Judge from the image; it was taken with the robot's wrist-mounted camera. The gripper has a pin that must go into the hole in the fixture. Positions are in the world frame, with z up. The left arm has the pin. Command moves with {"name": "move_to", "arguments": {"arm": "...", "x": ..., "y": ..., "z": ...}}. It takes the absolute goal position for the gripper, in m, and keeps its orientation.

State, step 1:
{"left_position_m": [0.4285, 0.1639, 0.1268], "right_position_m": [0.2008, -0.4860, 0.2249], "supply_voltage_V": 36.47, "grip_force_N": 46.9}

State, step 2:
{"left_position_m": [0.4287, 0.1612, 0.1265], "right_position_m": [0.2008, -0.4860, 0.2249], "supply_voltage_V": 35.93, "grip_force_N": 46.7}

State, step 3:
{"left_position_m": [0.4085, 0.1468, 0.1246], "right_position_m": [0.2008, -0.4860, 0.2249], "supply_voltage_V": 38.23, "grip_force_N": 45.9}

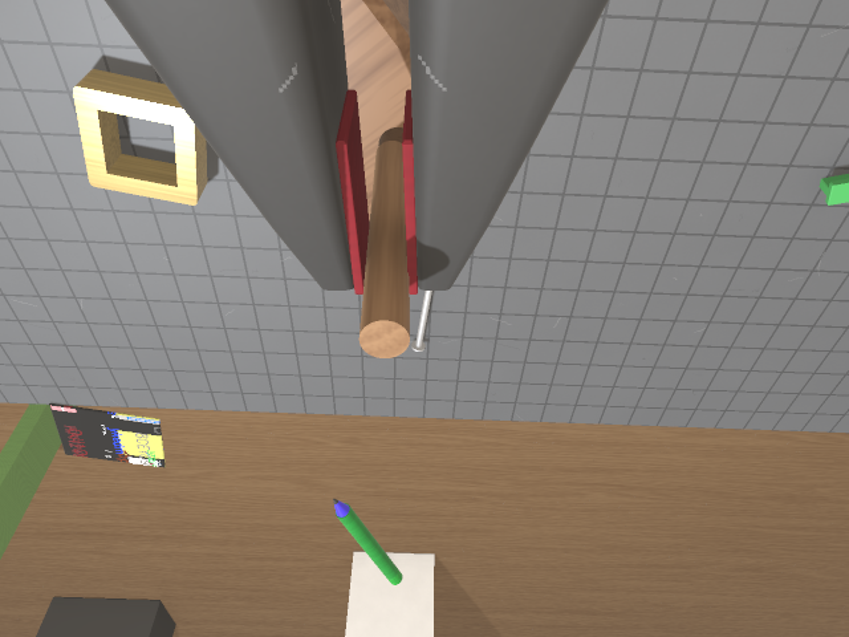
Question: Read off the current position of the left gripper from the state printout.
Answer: [0.4085, 0.1468, 0.1246]
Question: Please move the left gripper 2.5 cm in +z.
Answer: {"name": "move_to", "arguments": {"arm": "left", "x": 0.4085, "y": 0.1468, "z": 0.1496}}
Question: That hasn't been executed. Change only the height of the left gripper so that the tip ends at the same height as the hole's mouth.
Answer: {"name": "move_to", "arguments": {"arm": "left", "x": 0.4085, "y": 0.1468, "z": 0.1228}}
